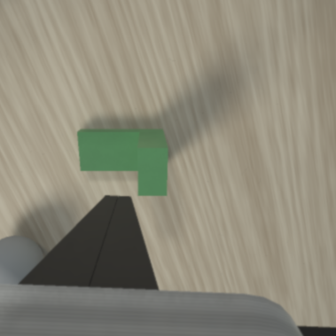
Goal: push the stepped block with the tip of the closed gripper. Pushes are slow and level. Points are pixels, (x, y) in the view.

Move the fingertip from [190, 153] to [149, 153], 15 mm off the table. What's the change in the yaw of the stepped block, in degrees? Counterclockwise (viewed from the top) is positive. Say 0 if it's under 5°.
0

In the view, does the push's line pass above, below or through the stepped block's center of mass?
Through it

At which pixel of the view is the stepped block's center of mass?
[136, 155]

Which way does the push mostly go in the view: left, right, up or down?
left
